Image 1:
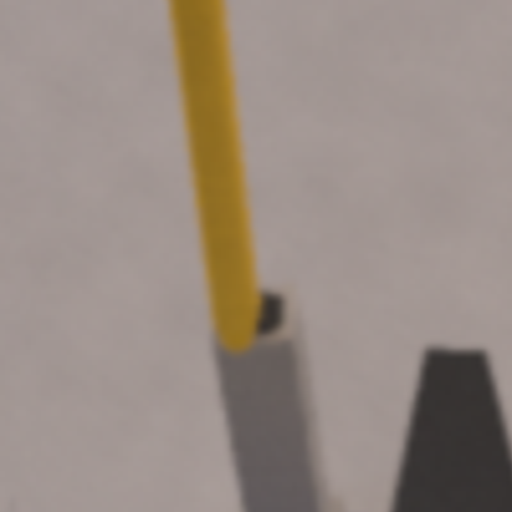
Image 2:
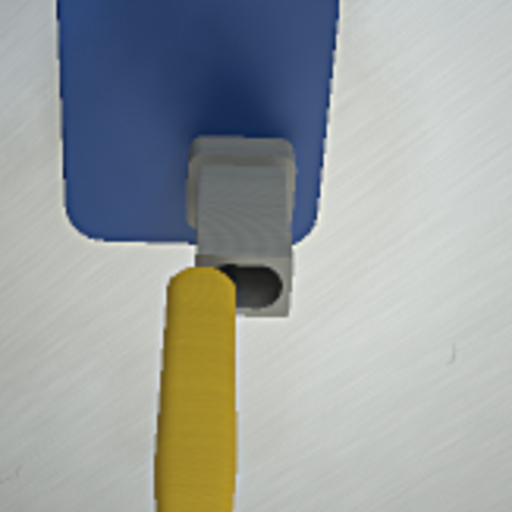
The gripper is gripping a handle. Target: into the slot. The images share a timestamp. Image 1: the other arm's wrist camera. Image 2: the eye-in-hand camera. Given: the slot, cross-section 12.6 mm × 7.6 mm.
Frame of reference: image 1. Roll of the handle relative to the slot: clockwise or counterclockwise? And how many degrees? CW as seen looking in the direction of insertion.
2 degrees clockwise

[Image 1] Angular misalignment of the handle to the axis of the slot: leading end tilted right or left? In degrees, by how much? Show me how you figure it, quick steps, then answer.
Leading end at [239, 339]
30 mm back along its center line: [211, 113]
If it were straight, that would be at [200, 114]
The difference has a component of 11.2 px right
At about 8.64 px/mm, that's 11.2 / 8.64 = 1.3 mm
Its rear end leans asin(1.3 / 30) = 2° that way, so its leading end points left
Answer: 2 degrees left

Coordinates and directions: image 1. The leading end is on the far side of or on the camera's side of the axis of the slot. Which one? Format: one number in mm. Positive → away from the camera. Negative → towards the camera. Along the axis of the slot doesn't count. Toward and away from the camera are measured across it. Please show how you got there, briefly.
Image 1: leading end at [239, 339], slot at [255, 314]
Image 2: leading end at [201, 276], slot at [243, 286]
Let g be the gap along the axis, d the offset away from image 1's camera, and s the offset to the right in image 1
s ≈ -2.6 mm
In image 1 it looks -2.8 mm out along the axis: 0.89 g + 0.46 d = -2.8
In image 2 it looks -6.5 mm across the axis (right is positive): 1.0 d + 0.06 s = -6.5
Solving: g = 0.1 mm, d = -6.3 mm
Answer: -6.3
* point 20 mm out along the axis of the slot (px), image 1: [231, 171]
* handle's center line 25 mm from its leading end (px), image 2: [198, 364]
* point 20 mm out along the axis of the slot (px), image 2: [244, 351]
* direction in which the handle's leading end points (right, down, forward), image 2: [0.03, -0.68, 0.73]
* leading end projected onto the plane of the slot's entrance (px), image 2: [201, 275]
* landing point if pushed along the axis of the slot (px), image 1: [239, 340]
